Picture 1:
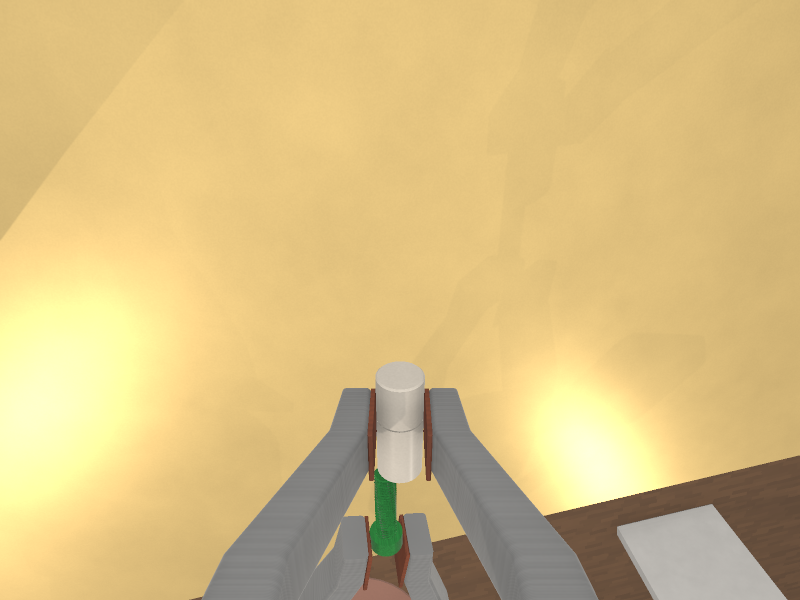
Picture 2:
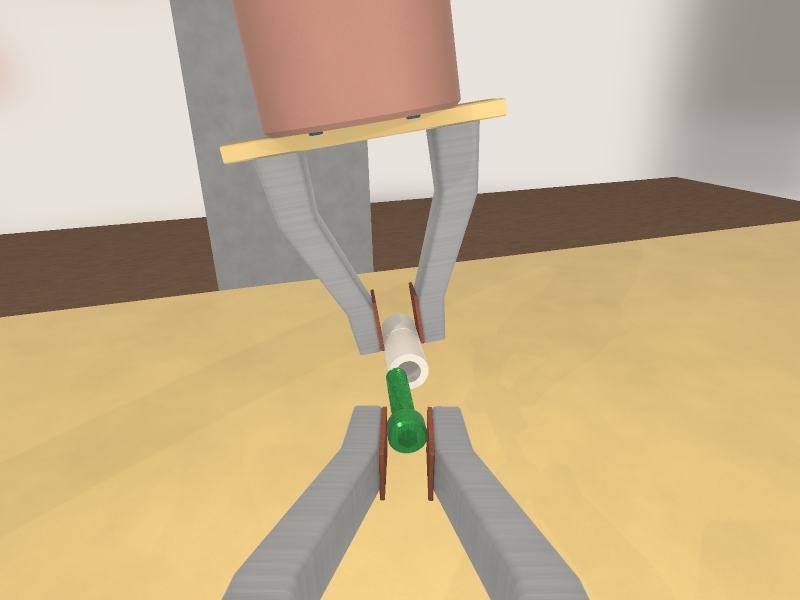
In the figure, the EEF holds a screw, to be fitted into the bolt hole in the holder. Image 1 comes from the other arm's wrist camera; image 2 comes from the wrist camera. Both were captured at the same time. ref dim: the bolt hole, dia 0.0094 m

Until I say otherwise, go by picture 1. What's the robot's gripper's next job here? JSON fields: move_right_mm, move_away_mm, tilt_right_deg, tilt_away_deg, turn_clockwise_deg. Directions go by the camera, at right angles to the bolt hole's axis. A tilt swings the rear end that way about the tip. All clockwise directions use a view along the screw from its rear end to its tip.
{"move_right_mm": 5.0, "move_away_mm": 0.7, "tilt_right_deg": 0, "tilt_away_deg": 0, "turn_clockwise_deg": 0}
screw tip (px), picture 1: (385, 473)
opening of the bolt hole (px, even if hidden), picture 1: (399, 465)
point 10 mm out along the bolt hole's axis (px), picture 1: (399, 485)
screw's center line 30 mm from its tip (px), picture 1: (386, 529)
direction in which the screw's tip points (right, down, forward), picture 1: [0.00, -0.87, -0.49]
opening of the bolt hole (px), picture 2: (408, 372)
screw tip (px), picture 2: (396, 376)
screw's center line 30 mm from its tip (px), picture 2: (405, 423)
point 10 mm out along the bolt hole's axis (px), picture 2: (412, 385)
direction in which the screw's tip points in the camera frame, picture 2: [-0.10, -0.37, 0.92]
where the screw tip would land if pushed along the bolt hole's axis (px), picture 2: (395, 372)
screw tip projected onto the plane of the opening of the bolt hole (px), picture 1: (385, 467)

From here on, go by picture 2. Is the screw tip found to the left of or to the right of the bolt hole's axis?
left

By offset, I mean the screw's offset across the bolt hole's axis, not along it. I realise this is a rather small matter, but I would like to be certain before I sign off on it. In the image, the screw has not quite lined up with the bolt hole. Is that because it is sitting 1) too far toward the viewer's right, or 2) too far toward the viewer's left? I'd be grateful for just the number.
2
